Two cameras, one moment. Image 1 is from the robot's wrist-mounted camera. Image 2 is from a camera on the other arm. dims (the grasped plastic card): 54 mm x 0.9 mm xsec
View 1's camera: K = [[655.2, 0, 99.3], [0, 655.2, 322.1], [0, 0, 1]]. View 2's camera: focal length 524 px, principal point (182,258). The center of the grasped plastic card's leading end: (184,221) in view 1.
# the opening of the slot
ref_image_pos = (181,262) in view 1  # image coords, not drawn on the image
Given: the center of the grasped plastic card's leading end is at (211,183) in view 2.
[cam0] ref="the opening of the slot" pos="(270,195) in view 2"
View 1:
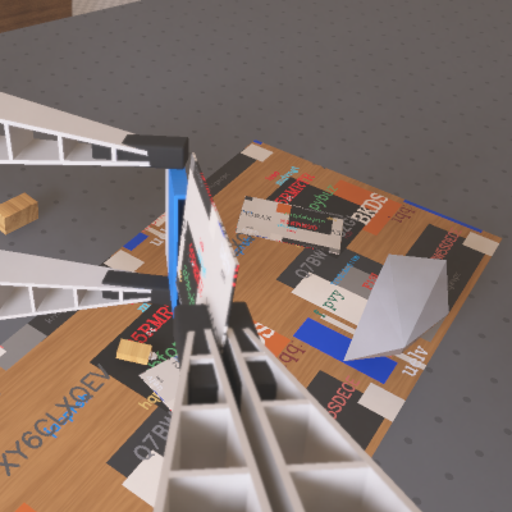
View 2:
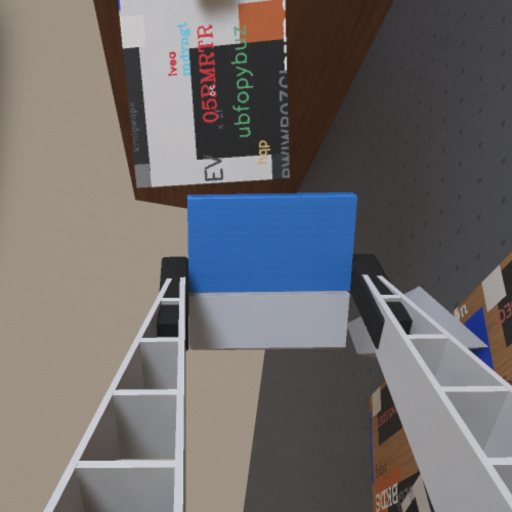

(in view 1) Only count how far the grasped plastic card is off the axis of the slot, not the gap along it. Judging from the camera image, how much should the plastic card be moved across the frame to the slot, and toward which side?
4 mm toward the left

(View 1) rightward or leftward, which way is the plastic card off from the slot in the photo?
rightward

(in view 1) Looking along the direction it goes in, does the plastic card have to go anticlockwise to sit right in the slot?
Yes

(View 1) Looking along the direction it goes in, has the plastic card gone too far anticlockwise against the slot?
No

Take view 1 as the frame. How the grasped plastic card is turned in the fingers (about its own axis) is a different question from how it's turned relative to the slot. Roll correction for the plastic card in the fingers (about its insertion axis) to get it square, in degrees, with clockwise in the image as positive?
-6°

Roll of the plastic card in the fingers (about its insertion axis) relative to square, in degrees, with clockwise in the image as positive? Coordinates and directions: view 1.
6°

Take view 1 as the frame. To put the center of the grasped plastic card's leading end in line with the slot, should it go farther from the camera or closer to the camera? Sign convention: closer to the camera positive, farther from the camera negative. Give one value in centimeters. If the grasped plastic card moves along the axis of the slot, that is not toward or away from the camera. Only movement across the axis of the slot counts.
-2.1

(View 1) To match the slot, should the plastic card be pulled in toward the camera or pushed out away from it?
Pushed out

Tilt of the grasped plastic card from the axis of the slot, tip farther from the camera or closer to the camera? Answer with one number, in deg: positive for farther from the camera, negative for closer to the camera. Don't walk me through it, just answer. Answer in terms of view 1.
3
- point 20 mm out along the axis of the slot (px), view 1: (185,289)
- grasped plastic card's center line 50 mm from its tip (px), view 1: (203,286)
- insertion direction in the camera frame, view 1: [0.02, -0.60, 0.80]
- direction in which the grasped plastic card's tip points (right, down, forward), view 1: [-0.01, -0.55, 0.84]
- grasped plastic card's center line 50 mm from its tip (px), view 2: (202,31)
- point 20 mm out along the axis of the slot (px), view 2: (272,137)
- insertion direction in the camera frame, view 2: [0.02, 0.96, 0.29]
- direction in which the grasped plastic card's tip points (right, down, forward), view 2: [0.08, 0.96, 0.25]
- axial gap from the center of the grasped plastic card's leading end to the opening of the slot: 0.4 cm
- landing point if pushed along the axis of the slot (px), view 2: (211,195)
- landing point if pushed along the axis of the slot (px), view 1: (183,216)

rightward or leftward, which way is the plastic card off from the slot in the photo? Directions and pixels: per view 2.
leftward

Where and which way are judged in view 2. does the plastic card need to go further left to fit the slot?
no

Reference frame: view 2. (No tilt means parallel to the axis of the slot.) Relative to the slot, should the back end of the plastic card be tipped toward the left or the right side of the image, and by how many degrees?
Toward the right side, 4 degrees
